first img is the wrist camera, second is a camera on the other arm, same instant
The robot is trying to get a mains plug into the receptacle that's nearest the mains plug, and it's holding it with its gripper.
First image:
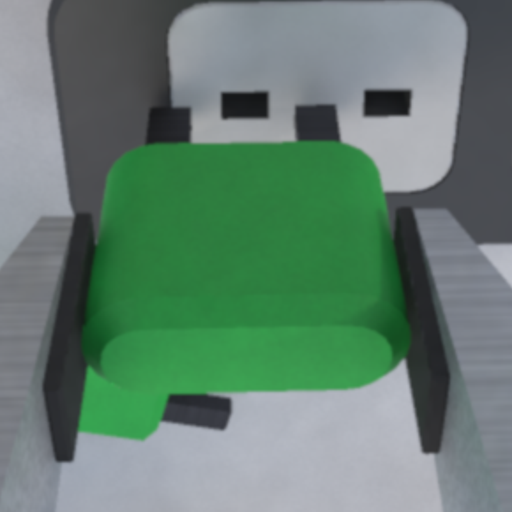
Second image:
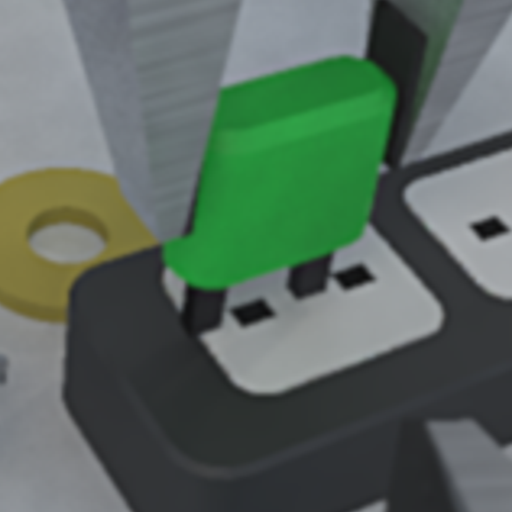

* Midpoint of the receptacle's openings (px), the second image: (304, 294)
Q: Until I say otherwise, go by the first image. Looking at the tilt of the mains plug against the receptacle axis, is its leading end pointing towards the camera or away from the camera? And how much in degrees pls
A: 0°
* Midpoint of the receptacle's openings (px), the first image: (316, 104)
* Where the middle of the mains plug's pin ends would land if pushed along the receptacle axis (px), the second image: (252, 315)
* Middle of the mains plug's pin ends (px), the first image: (243, 114)
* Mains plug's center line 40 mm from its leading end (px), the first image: (245, 302)
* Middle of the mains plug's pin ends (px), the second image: (253, 309)
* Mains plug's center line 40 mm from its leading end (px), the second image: (284, 136)
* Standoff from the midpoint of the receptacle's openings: 2 mm
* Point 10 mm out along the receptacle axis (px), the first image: (320, 142)
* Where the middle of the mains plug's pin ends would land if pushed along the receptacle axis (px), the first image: (242, 108)
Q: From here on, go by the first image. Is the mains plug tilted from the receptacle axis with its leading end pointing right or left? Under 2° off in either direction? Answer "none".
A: none
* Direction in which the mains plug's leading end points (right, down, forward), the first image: [-0.03, -0.55, 0.84]
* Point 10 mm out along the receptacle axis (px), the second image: (312, 255)
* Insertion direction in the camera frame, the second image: [-0.02, 0.72, 0.69]
